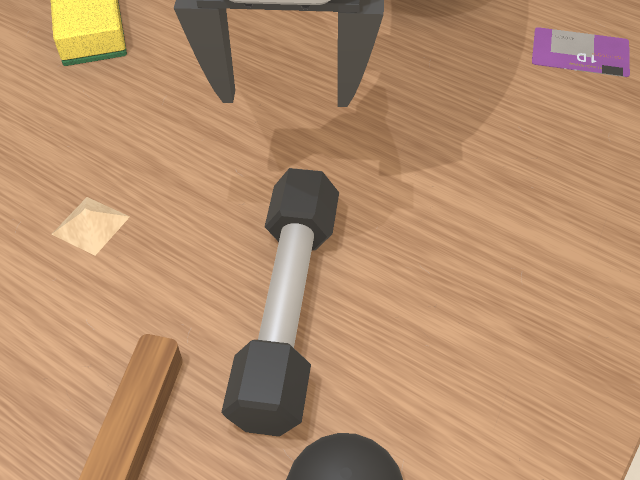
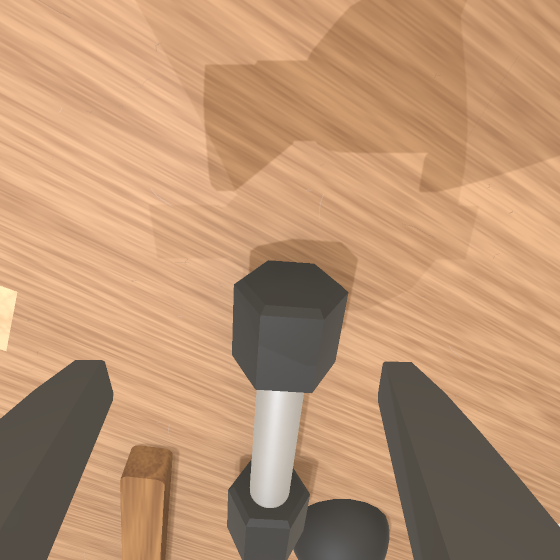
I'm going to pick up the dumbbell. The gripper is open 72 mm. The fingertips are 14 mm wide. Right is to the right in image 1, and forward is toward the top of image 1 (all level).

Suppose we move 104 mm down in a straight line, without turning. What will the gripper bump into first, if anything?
The table
